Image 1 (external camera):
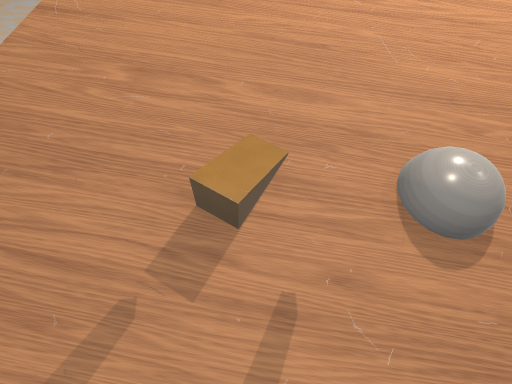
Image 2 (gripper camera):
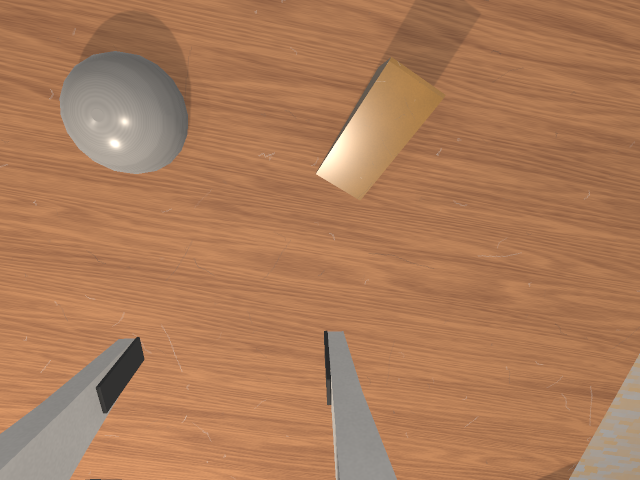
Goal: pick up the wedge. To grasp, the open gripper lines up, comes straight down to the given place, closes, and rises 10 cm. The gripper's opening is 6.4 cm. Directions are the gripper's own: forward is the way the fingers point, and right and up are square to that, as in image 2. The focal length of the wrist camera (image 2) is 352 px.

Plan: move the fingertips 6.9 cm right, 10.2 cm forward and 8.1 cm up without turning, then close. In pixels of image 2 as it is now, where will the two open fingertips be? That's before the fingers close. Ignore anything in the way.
(324, 106) and (439, 102)

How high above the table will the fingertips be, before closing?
1.4 cm

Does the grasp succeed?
Yes.

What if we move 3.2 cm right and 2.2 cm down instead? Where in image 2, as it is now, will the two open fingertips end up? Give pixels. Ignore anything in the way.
(238, 394) and (409, 388)

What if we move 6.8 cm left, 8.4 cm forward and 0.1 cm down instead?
(90, 264) and (202, 260)
